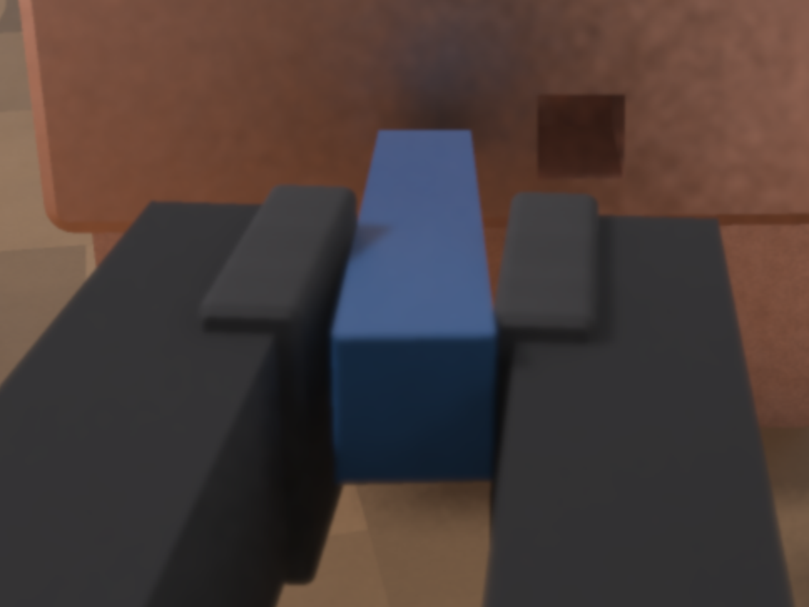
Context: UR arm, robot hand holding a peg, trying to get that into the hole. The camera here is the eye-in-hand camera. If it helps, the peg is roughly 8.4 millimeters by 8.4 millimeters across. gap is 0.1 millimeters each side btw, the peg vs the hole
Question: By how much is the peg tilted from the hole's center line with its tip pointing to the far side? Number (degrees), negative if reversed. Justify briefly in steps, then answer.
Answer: If it were straight, the peg would be seen about 17° from end-on
It's seen about 12° from end-on
Its rear end leans 17 - 12 = 5° to the near side, so its tip points to the far side
Answer: 5
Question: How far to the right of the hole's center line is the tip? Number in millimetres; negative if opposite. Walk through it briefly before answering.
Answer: Tip at (425, 174), hole at (581, 137)
Gap along the axis ≈ 8.4 mm
Pushed straight in, it lands at (430, 150)
Its miss has a component of 149.7 px left
Scale that way ≈ 10.11 px/mm
Offset = 149.7 / 10.11 = 14.8 mm
Answer: -14.8
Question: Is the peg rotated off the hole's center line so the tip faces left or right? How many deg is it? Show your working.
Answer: Tip at (425, 174)
50 mm back along its center line: (417, 355)
If it were straight, that would be at (369, 416)
The difference has a component of 46.8 px right
At about 17.14 px/mm, that's 46.8 / 17.14 = 2.7 mm
Its rear end leans asin(2.7 / 50) = 3° that way, so its tip points left
Answer: 3° left
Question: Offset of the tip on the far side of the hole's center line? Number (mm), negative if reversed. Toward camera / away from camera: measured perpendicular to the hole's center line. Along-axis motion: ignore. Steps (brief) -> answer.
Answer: Tip at (425, 174), hole at (581, 137)
Gap along the axis ≈ 8.4 mm
Pushed straight in, it lands at (430, 150)
Its miss has a component of 19.2 px to the far side
Scale that way ≈ 9.74 px/mm
Offset = 19.2 / 9.74 = 2.0 mm
Answer: 2.0
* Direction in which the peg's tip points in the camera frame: [-0.10, -0.23, 0.97]
